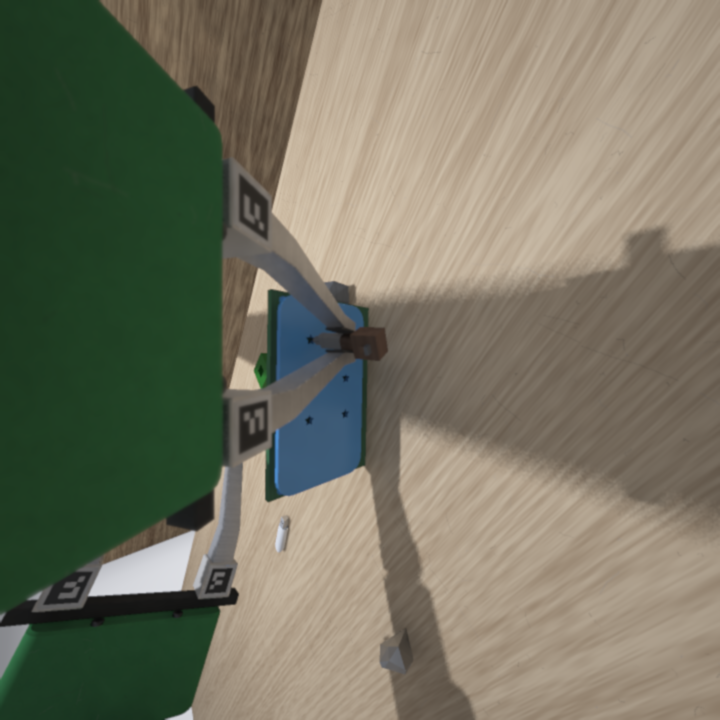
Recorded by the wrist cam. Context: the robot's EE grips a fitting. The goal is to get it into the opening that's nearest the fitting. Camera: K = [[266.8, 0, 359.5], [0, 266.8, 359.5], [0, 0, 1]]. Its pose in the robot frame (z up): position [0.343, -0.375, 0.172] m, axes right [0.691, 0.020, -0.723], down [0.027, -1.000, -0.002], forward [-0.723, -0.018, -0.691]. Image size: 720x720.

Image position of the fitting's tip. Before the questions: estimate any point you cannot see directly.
(313, 339)
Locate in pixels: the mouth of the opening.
(310, 339)
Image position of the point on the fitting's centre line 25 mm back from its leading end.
(343, 341)
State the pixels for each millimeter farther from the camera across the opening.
1.2
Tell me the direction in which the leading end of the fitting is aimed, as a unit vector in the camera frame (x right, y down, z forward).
[-0.86, -0.09, 0.50]
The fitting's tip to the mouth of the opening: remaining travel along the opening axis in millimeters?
2.0 mm
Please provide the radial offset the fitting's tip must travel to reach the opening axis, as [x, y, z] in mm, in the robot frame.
[0.0, 0.1, 1.3]
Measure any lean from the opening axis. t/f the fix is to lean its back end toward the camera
true
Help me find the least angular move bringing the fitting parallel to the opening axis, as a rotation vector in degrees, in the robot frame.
[0, -16, 3]
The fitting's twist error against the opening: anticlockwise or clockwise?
The twist error is anticlockwise.
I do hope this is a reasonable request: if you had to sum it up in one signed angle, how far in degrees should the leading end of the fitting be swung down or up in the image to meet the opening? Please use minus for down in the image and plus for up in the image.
-5°
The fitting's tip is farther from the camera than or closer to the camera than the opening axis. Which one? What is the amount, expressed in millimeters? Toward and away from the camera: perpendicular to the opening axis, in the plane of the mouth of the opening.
1.2 mm farther
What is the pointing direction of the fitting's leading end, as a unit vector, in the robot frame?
[-0.96, 0.06, 0.27]
